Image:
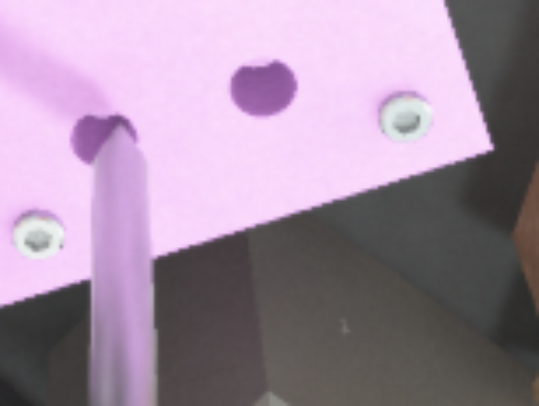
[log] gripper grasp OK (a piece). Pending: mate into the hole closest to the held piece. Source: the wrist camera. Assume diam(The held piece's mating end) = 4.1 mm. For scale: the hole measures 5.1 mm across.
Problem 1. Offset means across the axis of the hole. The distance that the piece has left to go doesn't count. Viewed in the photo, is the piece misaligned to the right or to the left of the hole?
Right

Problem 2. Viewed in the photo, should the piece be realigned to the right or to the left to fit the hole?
Left

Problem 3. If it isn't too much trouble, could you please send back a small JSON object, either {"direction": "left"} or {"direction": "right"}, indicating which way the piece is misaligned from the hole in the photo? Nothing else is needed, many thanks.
{"direction": "right"}

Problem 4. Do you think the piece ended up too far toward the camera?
Yes

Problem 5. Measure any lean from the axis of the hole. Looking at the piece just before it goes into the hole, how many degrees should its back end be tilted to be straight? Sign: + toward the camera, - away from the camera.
-2°

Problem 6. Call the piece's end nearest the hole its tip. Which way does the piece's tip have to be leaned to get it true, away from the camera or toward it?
Toward

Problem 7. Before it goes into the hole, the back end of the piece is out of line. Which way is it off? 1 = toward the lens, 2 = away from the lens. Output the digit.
1
